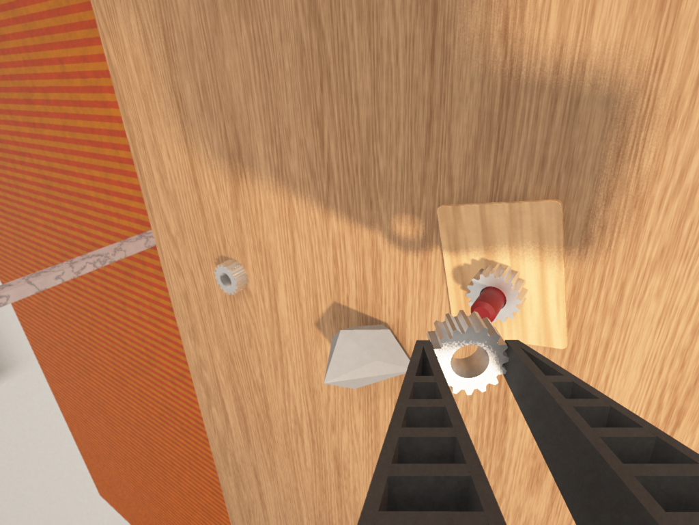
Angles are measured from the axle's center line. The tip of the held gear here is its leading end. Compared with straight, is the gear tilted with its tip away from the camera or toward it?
It's tilted with its tip away from the camera.
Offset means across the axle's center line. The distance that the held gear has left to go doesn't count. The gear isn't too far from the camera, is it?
No, it isn't.
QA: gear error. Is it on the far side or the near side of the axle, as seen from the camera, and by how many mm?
Near side, 14.6 mm
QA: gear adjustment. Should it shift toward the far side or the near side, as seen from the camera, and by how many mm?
Far side, 14.6 mm
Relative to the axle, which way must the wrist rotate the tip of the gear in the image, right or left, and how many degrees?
Right, 28 degrees
